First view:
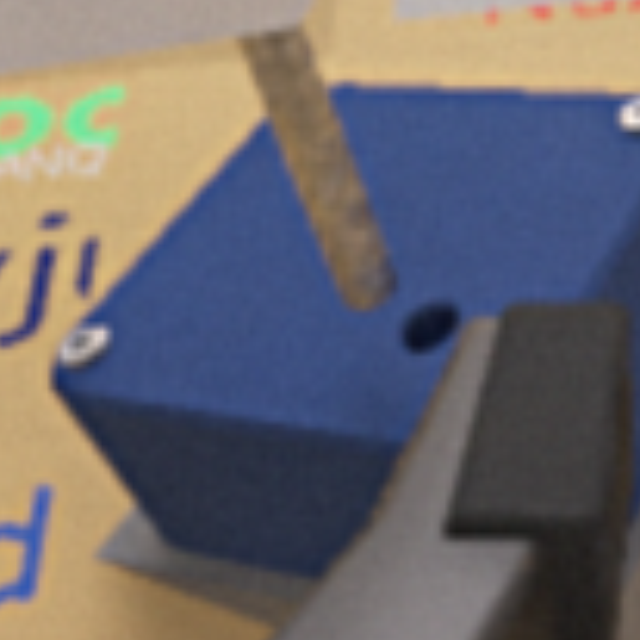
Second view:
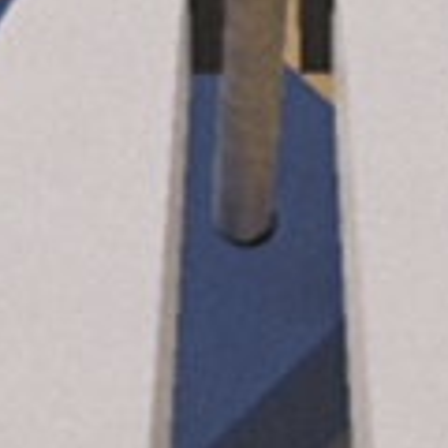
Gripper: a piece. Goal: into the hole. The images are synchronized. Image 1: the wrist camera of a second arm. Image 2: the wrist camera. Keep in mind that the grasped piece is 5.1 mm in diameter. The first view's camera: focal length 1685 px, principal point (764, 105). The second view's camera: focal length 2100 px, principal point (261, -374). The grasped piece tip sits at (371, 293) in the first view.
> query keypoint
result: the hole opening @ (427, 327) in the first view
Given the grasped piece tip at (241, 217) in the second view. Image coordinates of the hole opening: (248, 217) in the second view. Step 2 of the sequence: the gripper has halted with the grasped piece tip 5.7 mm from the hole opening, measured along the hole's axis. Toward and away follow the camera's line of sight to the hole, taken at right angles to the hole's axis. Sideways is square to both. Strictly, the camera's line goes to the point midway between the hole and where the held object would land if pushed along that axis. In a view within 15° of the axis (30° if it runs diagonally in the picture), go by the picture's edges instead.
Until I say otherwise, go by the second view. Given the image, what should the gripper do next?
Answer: Tilt the piece's back end 3° to the left and 6° nearer to the camera, pivoting on its tip. Move the piece 0.6 mm to the right and 2.9 mm further from the camera. Then slide it straight in.
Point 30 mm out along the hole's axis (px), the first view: (287, 64)
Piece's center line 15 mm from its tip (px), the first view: (320, 161)
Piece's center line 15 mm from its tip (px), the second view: (248, 114)
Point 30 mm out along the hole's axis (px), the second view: (247, 39)
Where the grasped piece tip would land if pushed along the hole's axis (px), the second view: (242, 247)
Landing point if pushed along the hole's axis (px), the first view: (396, 338)
